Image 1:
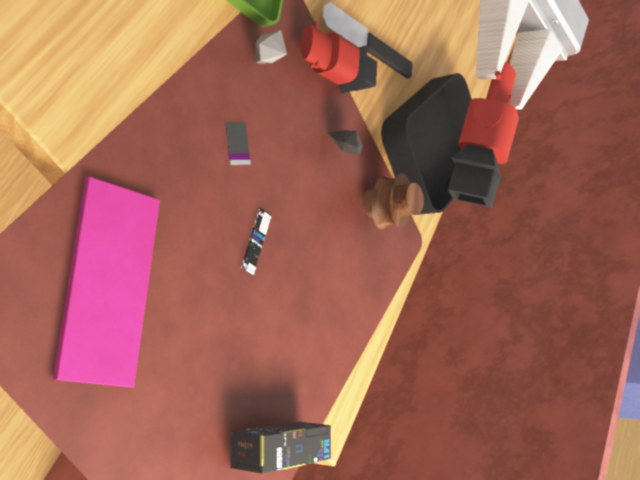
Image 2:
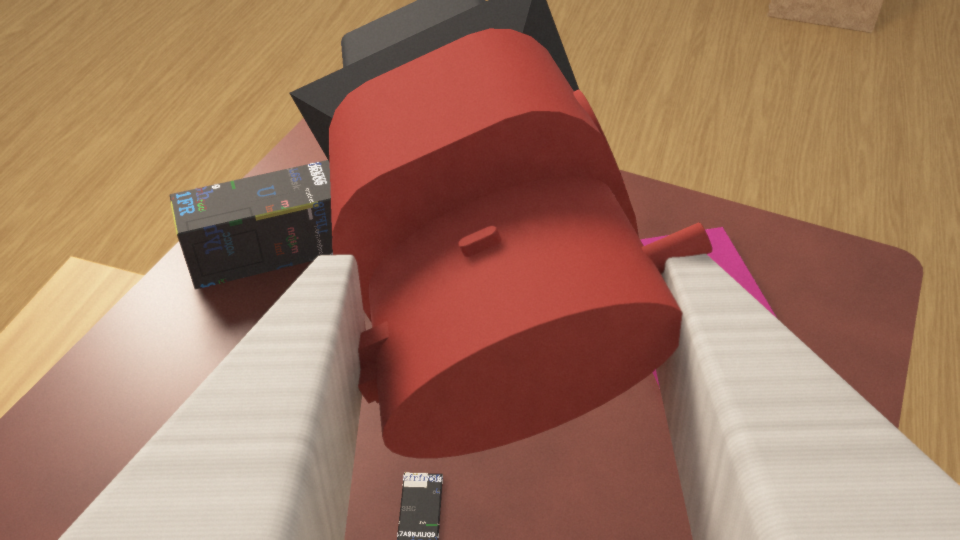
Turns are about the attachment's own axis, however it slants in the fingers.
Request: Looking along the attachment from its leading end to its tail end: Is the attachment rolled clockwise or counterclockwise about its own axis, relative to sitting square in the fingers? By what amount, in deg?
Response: Clockwise, 20.9°

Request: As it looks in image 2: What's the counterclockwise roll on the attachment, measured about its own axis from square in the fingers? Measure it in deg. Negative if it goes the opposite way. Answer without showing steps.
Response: +20.9

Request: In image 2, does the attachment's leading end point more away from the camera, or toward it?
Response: Away

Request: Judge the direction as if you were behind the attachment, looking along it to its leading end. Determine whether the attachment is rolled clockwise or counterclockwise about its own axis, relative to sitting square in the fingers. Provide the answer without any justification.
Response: Counterclockwise
